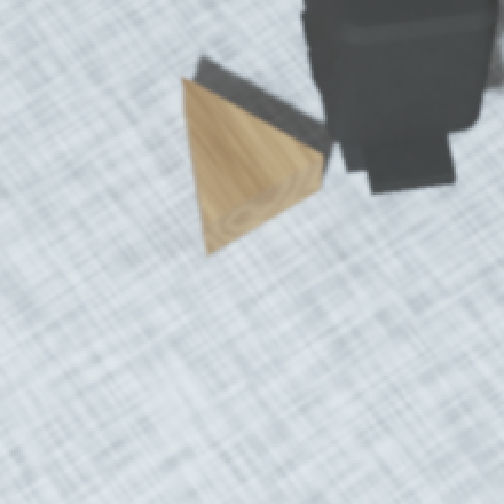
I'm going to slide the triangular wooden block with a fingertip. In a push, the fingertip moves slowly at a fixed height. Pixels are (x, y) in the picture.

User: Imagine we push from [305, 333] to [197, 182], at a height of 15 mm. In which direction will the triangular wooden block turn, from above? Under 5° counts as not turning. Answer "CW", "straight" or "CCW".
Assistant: CW
